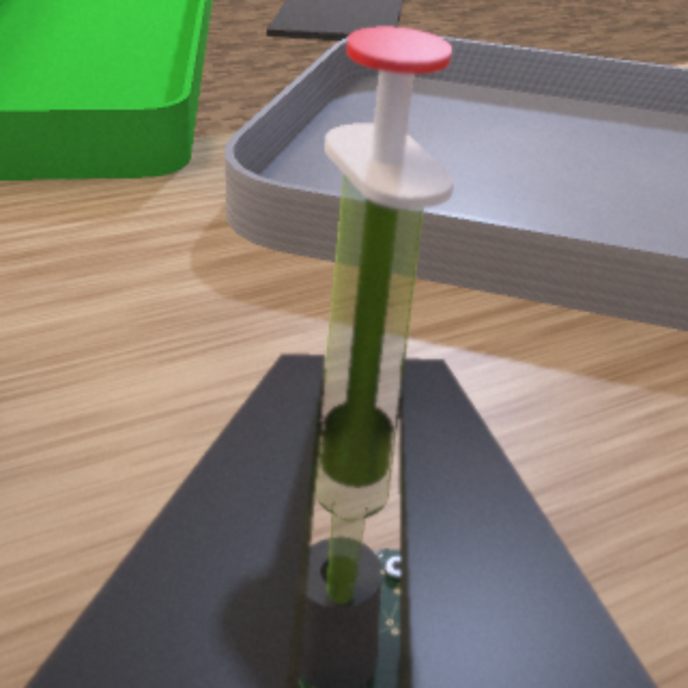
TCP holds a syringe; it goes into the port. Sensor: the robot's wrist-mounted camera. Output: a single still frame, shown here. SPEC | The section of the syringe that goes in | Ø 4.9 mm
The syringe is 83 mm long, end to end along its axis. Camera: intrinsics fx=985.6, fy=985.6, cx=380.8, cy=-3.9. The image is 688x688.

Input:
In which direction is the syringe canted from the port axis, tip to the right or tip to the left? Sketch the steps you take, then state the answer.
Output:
Tip at [340, 592]
50 mm back along its center line: [373, 285]
If it were straight, that would be at [351, 283]
The difference has a component of 22.1 px to the right
At about 7.72 px/mm, that's 22.1 / 7.72 = 2.9 mm
Its tail end leans asin(2.9 / 50) = 3° that way, so its tip points to the left
Answer: left
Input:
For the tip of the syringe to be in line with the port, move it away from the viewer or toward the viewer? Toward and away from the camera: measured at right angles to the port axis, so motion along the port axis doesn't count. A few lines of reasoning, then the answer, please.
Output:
Tip at [340, 592], port at [339, 570]
Gap along the axis ≈ 0.3 mm
Pushed straight in, it lands at [340, 593]
Its miss has a component of 22.7 px toward the viewer
Scale that way ≈ 5.81 px/mm
Offset = 22.7 / 5.81 = 3.9 mm
Answer: away
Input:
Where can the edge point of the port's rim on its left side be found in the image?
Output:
[320, 570]
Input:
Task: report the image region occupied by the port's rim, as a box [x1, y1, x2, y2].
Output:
[320, 555, 358, 587]
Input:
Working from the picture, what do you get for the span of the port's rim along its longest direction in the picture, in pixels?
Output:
38 px
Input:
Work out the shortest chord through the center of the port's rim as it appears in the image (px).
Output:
32 px
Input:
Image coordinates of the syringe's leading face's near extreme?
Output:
[340, 603]
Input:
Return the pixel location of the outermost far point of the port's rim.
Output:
[340, 555]
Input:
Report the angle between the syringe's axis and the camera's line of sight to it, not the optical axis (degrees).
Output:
43 deg
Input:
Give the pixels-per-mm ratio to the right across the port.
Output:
6.8
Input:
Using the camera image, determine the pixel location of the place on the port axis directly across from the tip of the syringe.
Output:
[339, 569]
